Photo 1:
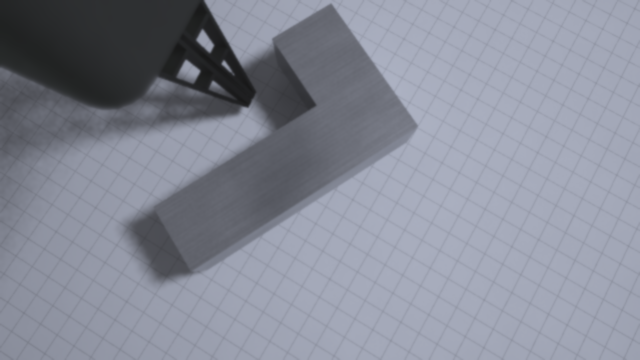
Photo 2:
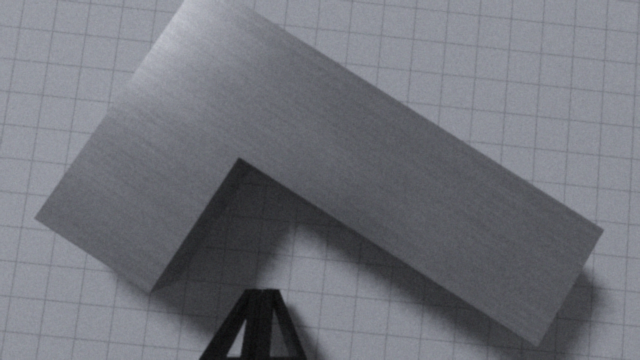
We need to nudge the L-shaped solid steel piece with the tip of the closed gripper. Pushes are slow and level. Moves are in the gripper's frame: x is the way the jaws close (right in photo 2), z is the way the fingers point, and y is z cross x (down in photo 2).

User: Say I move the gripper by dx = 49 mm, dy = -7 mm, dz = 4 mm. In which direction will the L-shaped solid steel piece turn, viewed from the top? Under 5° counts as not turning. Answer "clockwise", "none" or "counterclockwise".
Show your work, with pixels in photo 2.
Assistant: The push goes from [262, 297] to [470, 260].
In photo 2, it goes mostly right.
The center of mass is at [308, 171].
The push's line passes below the center of mass.
Pushing right, below the center of mass, turns it counterclockwise.
Answer: counterclockwise
